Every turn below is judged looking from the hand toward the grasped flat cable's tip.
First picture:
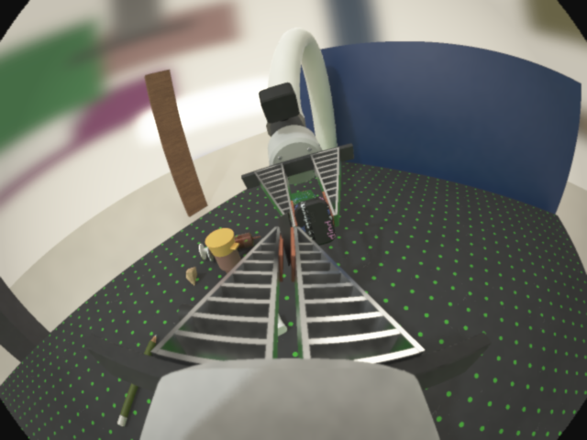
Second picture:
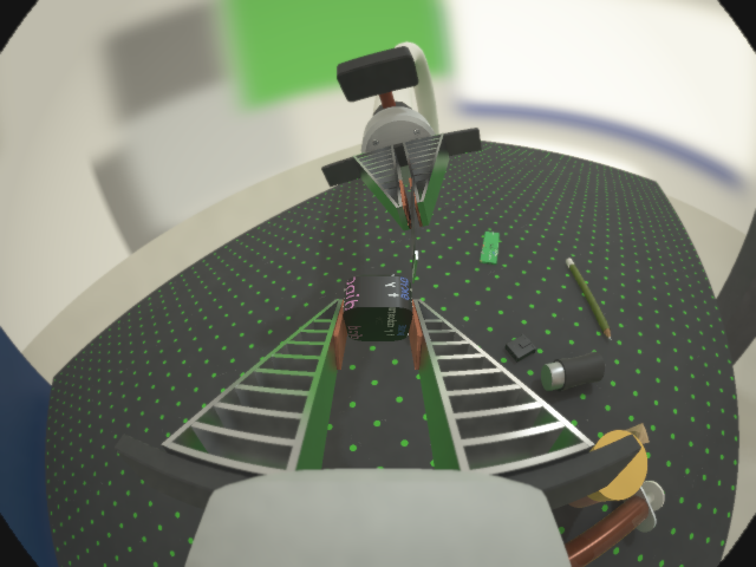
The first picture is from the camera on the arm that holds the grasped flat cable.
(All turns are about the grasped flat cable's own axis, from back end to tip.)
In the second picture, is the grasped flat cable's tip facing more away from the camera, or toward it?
toward

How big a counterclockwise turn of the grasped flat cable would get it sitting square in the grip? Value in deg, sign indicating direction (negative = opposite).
-13

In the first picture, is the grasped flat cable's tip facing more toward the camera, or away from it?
away

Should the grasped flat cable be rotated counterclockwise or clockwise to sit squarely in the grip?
clockwise
